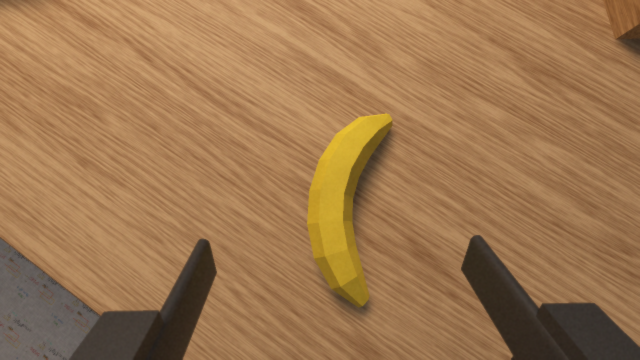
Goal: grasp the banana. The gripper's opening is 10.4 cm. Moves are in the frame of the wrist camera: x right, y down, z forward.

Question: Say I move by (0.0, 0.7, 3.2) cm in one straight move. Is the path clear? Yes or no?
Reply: Yes

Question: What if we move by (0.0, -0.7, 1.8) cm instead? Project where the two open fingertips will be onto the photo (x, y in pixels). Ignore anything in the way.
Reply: (228, 231) and (445, 228)

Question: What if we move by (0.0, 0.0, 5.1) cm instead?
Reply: (246, 234) and (421, 232)

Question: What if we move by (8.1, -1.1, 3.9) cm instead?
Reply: (388, 218) and (575, 216)

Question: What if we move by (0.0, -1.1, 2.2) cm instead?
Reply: (230, 223) and (442, 220)

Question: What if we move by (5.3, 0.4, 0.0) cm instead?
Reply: (342, 267) and (592, 263)

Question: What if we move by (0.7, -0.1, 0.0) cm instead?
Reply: (229, 255) and (481, 251)

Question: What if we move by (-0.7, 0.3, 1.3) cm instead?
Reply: (208, 257) and (436, 254)

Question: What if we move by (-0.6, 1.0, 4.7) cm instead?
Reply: (233, 253) and (412, 250)
